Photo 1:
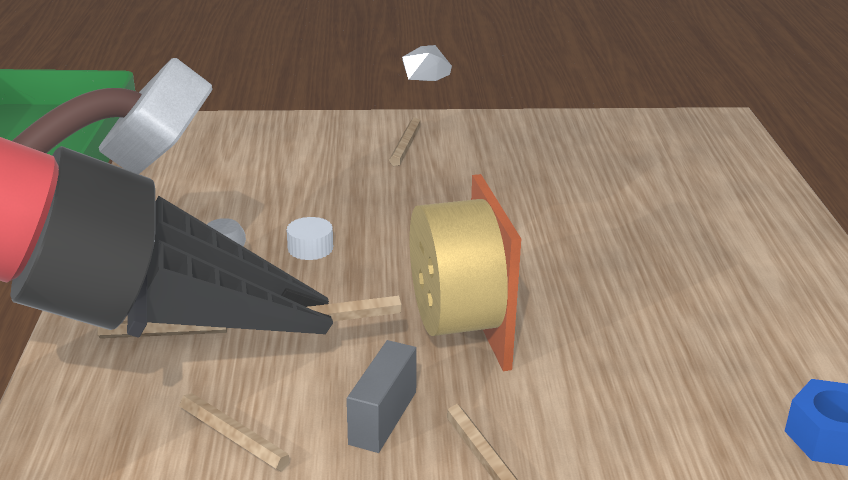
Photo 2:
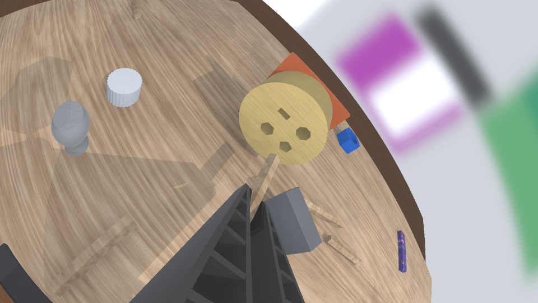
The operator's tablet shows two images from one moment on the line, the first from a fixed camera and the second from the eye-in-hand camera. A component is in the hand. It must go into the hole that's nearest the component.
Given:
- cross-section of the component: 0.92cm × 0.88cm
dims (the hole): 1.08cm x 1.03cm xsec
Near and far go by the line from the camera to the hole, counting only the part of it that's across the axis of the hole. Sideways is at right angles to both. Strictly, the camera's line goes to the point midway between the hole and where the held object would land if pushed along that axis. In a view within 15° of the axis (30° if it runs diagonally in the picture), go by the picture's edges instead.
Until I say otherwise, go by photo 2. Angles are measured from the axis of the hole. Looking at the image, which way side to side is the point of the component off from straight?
Left
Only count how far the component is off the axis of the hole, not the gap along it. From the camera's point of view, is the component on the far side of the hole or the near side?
The far side
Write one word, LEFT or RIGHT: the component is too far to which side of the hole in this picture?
LEFT
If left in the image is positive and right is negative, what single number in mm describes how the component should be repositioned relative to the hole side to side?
-3.2 mm
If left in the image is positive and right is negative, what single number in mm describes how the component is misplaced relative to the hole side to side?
+3.2 mm
